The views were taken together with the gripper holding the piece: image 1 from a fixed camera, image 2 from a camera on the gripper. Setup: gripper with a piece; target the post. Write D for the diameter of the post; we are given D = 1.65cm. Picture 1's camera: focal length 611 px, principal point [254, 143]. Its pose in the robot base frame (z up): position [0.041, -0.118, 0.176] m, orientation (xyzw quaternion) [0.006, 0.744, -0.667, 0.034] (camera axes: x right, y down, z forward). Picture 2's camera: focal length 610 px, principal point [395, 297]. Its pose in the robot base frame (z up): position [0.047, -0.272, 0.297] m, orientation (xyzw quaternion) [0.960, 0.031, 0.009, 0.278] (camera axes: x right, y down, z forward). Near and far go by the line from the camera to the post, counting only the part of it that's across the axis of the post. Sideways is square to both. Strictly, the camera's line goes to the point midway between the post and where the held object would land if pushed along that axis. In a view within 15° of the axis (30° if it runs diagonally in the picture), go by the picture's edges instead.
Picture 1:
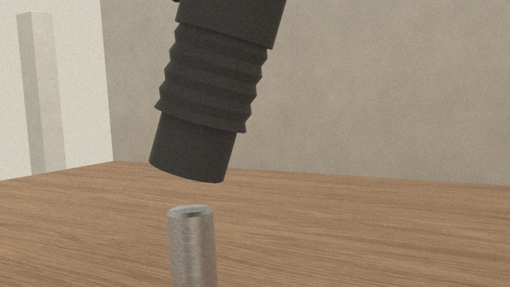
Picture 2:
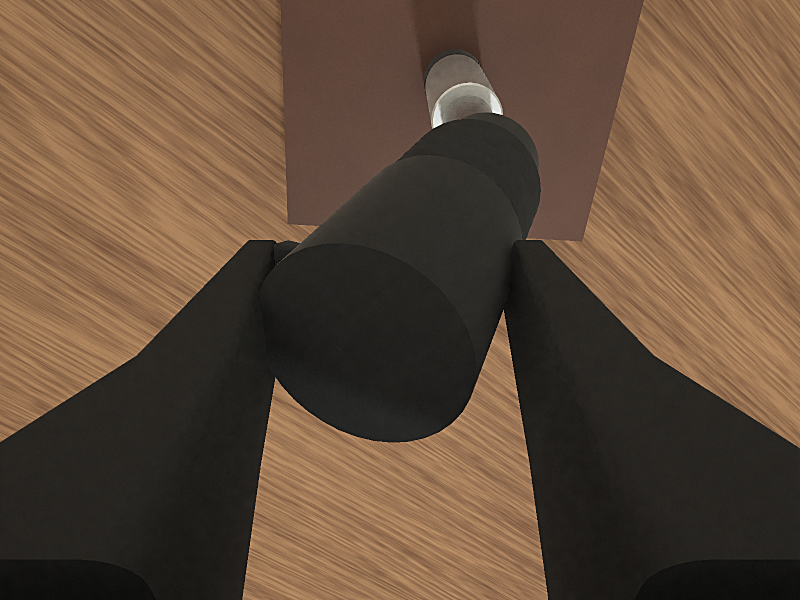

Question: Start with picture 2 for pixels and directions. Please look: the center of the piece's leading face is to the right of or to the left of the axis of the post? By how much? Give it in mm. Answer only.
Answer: right, 0.9 mm

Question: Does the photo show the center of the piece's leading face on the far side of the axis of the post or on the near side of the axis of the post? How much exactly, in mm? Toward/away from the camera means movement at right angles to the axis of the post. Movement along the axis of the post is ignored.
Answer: near side, 2.2 mm

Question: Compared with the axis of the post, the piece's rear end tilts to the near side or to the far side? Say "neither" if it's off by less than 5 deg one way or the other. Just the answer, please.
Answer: near side

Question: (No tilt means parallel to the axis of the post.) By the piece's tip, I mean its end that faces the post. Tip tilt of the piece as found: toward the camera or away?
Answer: As found, the tip is tilted 9° away from the camera.

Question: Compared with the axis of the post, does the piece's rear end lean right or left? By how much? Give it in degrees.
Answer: left, 17 deg

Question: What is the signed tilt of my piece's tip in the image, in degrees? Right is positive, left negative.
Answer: 17°
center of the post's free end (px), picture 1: [189, 208]
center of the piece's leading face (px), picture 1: [186, 170]
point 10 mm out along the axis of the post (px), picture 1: [187, 180]
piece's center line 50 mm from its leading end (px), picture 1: [225, 29]
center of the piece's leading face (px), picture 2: [486, 164]
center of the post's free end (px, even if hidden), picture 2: [479, 155]
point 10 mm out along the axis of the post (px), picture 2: [483, 168]
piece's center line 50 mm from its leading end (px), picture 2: [431, 245]
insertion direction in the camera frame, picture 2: [0.00, -0.53, 0.85]
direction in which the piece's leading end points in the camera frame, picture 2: [0.33, -0.49, 0.81]
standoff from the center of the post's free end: 13.8 mm
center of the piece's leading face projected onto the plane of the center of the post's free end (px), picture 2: [480, 147]
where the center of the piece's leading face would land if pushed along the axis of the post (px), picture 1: [189, 210]

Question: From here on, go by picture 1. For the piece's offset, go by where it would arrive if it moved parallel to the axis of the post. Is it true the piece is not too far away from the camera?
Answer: Yes

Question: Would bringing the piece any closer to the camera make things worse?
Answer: Yes
